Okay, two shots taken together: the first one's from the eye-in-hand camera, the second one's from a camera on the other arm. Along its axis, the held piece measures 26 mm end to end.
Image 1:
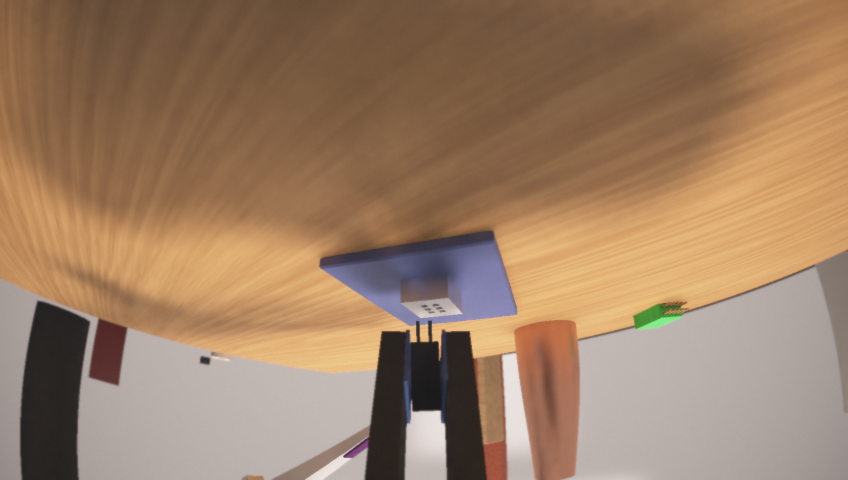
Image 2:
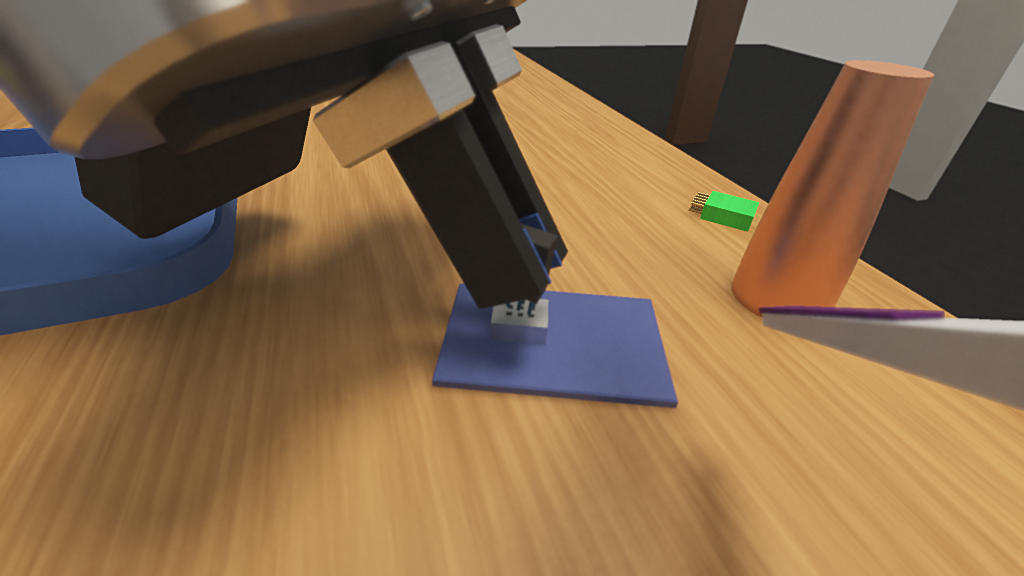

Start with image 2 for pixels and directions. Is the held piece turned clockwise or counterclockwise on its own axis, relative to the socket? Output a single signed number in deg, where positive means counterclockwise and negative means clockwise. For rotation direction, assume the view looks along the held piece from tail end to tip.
-18

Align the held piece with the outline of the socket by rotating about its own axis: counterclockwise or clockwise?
counterclockwise

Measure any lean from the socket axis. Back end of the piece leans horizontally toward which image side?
Right

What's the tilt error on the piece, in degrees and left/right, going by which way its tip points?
5° left

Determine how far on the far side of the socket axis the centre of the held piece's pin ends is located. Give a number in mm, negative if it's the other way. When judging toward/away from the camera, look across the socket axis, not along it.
-3.0

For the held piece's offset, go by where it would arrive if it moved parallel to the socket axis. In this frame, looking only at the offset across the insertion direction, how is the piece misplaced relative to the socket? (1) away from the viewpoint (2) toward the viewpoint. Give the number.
2
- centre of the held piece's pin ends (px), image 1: (423, 323)
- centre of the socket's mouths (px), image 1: (433, 308)
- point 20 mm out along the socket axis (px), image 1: (434, 375)
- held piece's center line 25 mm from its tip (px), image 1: (426, 407)
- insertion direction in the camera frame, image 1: [-0.01, -0.89, 0.45]
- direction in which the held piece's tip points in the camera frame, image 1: [-0.03, -0.93, 0.37]
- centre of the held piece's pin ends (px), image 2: (520, 306)
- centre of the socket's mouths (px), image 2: (520, 310)
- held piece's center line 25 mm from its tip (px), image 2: (533, 237)
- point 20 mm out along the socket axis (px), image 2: (524, 258)
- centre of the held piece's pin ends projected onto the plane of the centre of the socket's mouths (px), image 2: (519, 316)
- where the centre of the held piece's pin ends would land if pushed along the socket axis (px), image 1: (423, 309)

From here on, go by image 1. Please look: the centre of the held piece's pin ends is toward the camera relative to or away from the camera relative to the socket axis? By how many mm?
away, 0.9 mm

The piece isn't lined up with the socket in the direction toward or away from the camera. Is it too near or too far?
Too far

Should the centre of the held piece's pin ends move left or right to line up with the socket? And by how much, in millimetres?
right, 2.8 mm
